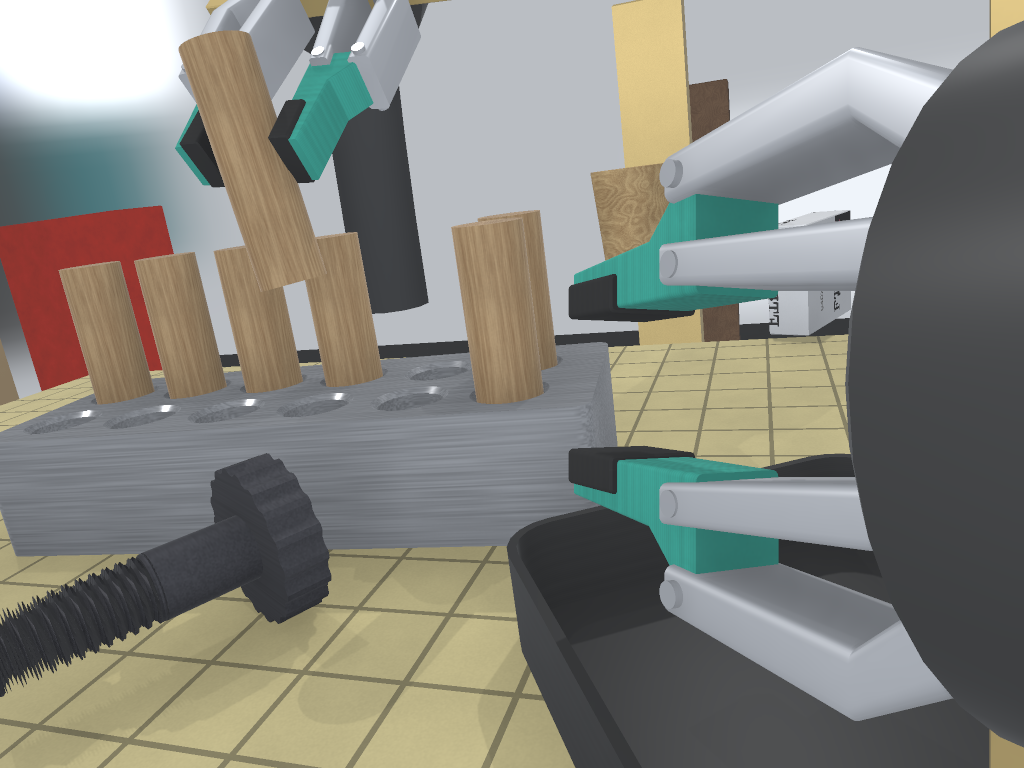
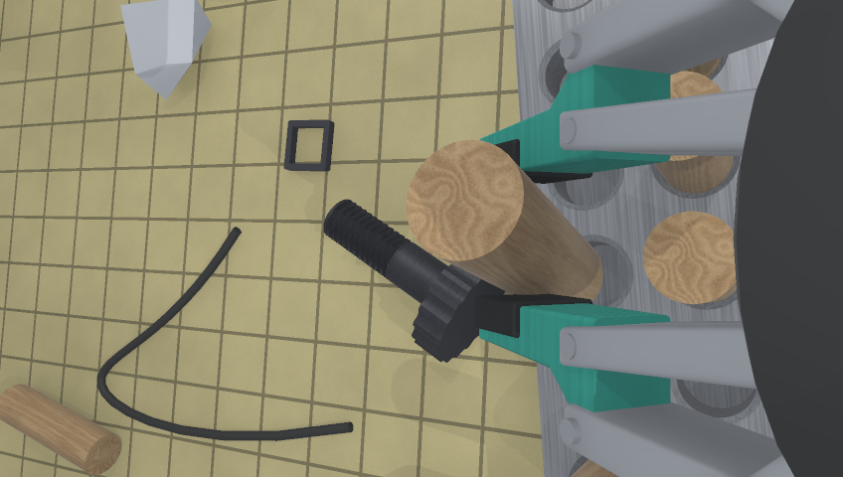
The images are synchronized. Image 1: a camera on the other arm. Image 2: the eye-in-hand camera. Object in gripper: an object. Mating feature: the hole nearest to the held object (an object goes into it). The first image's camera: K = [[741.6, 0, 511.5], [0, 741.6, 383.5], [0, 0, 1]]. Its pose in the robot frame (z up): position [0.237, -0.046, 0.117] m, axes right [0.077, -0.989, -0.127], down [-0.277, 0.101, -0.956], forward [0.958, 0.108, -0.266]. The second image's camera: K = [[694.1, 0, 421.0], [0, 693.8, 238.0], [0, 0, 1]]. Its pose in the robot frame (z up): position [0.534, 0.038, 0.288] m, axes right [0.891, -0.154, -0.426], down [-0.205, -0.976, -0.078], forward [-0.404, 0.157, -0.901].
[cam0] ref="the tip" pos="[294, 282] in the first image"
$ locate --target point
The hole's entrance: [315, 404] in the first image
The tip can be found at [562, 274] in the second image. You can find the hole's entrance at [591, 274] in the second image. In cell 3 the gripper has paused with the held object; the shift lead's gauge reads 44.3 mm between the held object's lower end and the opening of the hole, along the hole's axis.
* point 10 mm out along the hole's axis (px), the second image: [585, 273]
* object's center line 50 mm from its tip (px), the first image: [246, 137]
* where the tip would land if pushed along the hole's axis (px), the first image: [319, 403]

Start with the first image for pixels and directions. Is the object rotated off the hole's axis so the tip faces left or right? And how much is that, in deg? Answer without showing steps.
right, 7°

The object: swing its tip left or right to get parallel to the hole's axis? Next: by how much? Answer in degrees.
left, 7°
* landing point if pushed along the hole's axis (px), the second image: [593, 278]
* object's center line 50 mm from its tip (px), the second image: [510, 235]

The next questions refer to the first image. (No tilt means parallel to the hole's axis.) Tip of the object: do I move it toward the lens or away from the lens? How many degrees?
Away from the lens, 5°

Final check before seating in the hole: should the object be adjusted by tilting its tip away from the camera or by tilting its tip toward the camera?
It should be adjusted by tilting its tip 5° away from the camera.
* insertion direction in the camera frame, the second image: [0.43, 0.08, 0.90]

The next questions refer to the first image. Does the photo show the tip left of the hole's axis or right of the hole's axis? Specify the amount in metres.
right, 0.0015 m

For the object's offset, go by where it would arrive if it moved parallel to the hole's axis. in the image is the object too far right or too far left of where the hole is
too far right
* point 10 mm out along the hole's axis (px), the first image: [309, 378]
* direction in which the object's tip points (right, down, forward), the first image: [0.26, 0.94, 0.21]
